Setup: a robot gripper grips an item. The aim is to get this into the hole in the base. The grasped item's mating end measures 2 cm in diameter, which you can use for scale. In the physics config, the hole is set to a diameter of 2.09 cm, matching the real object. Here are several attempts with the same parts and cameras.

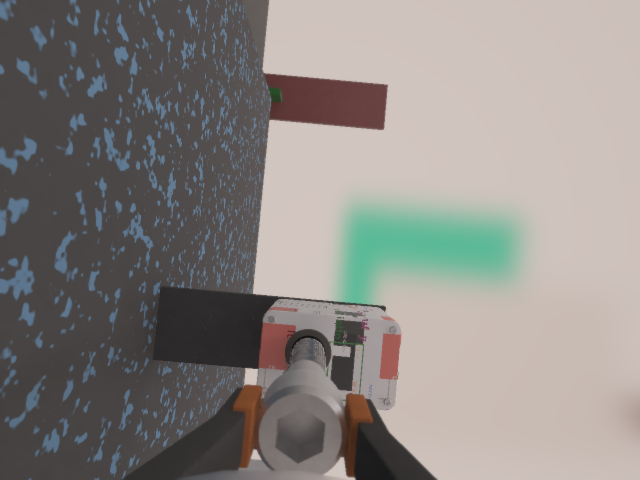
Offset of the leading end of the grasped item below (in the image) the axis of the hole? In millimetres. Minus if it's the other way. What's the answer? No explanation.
0
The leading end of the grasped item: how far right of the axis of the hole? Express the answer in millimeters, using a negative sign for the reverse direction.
0
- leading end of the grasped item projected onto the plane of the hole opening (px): (308, 353)

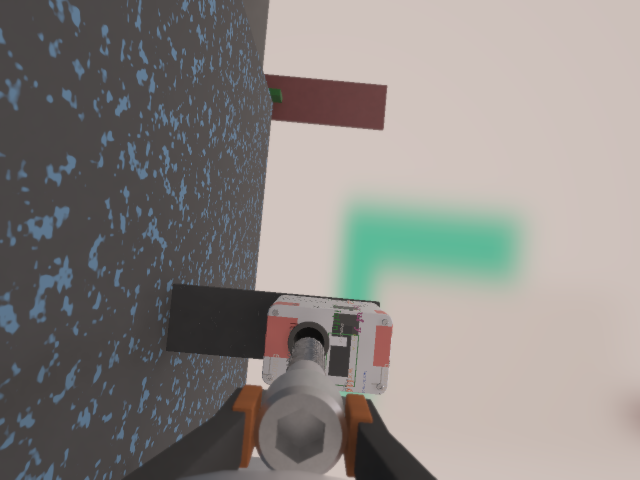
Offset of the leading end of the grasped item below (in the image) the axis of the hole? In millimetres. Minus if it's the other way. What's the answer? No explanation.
0
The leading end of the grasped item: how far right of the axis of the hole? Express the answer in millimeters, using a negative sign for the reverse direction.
0
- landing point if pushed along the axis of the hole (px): (308, 342)

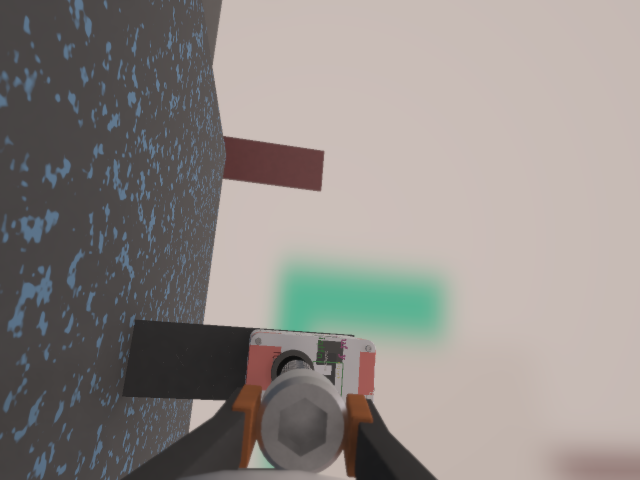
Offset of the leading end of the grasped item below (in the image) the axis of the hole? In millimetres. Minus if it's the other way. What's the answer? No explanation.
0
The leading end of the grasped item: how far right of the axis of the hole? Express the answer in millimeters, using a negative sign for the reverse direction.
0
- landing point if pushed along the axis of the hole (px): (293, 372)

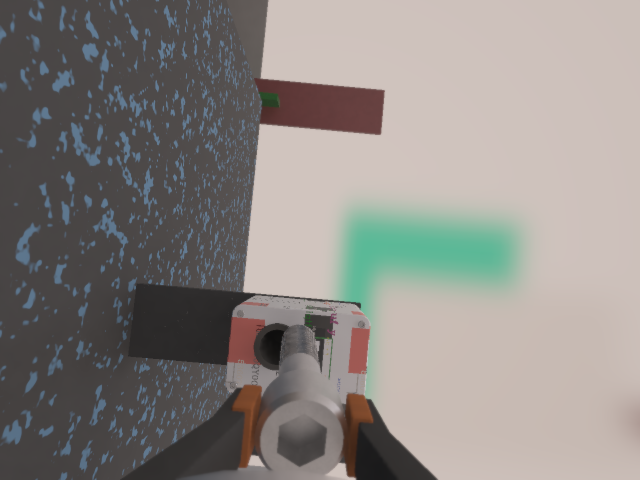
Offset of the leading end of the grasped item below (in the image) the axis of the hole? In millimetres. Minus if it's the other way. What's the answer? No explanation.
-5
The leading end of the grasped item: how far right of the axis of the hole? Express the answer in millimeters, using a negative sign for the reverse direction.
+13
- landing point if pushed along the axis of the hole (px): (298, 338)

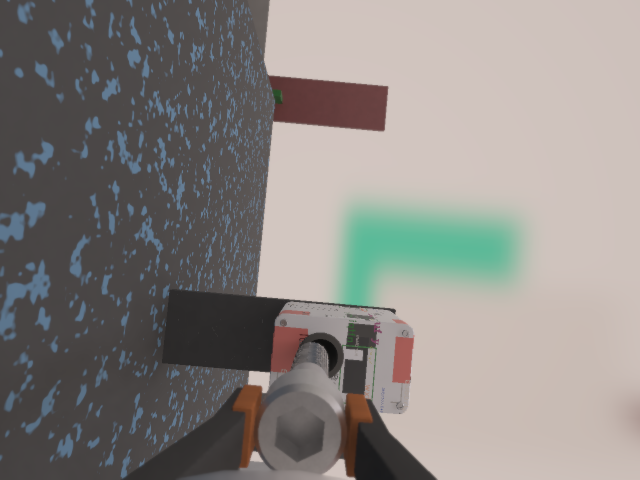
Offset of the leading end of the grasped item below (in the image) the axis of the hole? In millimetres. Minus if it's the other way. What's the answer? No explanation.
+1
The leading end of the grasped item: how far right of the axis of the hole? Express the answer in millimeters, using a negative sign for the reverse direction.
-5
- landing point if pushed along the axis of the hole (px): (311, 358)

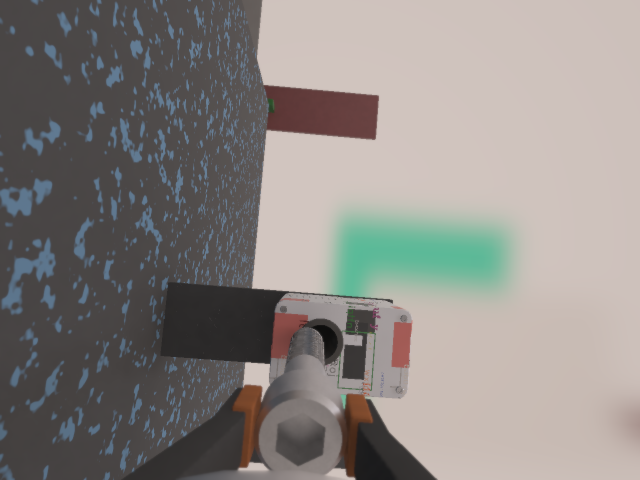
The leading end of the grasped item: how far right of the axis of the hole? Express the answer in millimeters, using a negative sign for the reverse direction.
-8
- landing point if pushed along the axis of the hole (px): (306, 342)

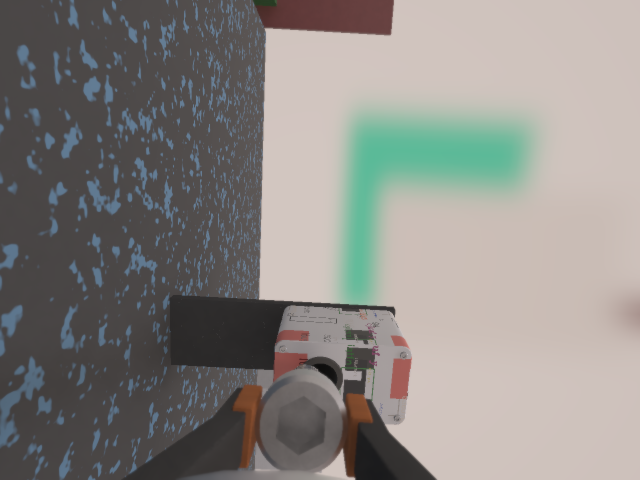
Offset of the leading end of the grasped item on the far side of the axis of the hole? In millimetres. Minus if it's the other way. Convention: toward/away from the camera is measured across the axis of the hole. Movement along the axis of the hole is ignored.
-3
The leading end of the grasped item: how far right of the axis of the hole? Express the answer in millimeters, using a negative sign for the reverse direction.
-9
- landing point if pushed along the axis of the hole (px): (306, 373)

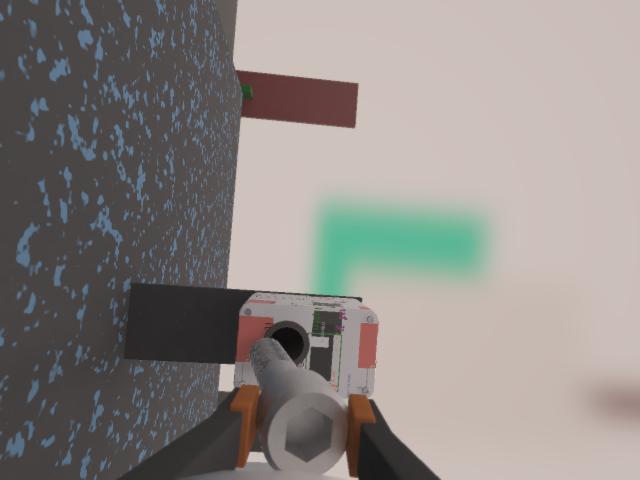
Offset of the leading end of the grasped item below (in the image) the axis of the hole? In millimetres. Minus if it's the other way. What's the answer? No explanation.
+5
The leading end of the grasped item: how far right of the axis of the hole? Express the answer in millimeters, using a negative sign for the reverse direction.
-12
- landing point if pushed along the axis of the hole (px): (265, 353)
